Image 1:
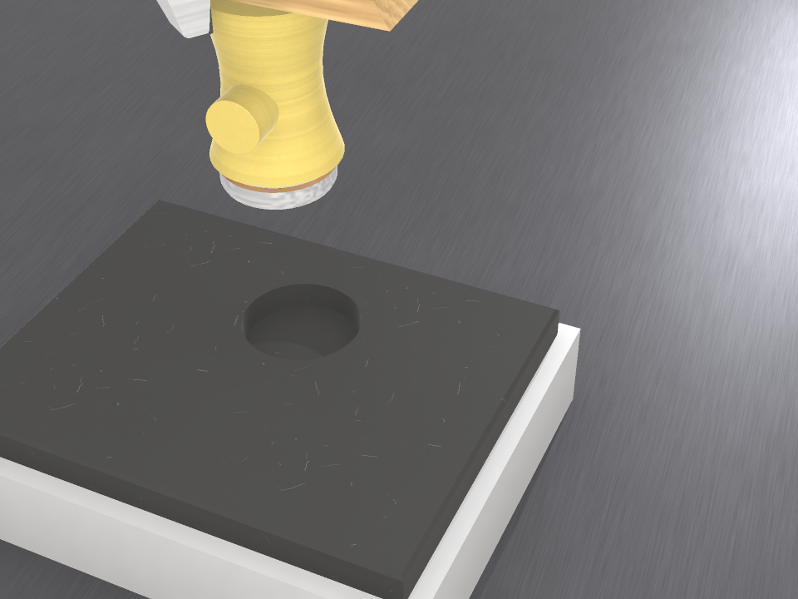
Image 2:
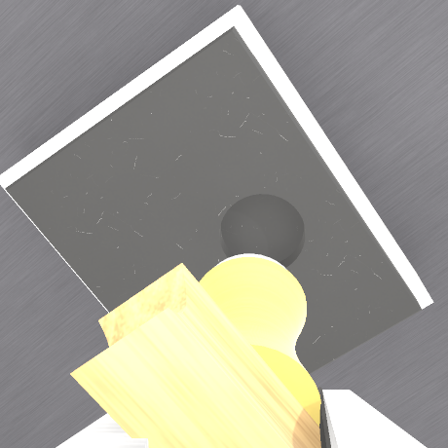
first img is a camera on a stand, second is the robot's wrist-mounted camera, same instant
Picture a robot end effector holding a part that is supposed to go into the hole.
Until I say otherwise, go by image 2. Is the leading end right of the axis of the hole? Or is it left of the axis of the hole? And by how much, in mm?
2.9 mm left
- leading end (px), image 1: [279, 177]
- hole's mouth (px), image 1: [301, 320]
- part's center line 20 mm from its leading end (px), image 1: [272, 87]
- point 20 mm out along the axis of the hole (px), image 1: [296, 245]
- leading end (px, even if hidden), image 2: [249, 296]
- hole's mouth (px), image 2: [262, 235]
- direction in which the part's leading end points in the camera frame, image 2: [0.00, -0.29, 0.96]
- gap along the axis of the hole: 37.7 mm
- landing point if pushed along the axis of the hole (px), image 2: [252, 236]
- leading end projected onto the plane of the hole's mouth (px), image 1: [290, 326]

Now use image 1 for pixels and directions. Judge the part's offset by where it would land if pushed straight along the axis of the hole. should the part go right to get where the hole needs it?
yes

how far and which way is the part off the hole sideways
2.5 mm left

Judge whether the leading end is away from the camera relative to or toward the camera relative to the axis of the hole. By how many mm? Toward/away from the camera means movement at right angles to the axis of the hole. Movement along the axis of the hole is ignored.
1.6 mm toward

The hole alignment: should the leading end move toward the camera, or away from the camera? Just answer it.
away
